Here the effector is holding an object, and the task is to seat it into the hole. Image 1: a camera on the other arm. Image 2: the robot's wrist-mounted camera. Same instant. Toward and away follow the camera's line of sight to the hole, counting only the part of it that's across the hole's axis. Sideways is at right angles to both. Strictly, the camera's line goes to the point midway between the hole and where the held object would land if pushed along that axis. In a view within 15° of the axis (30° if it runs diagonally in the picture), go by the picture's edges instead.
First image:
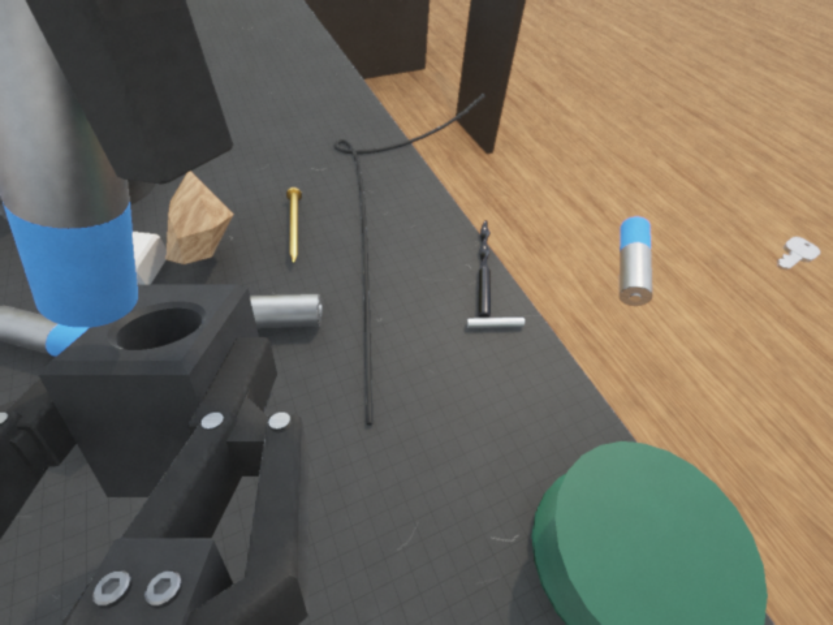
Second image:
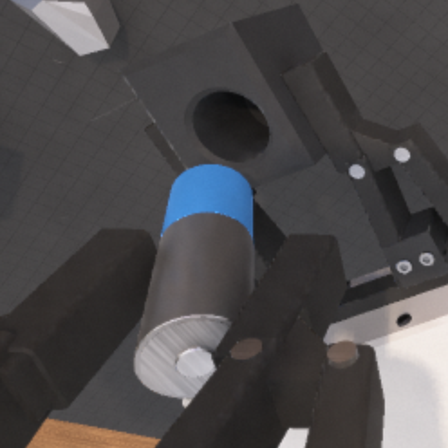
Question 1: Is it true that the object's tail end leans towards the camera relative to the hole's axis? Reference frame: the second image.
yes
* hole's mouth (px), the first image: (158, 323)
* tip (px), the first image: (89, 296)
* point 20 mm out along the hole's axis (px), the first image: (133, 253)
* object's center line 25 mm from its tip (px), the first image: (70, 204)
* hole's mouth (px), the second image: (228, 129)
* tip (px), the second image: (212, 195)
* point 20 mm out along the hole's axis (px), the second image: (188, 153)
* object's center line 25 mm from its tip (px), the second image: (207, 244)
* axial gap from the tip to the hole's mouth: 15.3 mm
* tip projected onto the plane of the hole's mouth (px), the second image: (240, 174)
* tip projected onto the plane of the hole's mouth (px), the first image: (113, 352)
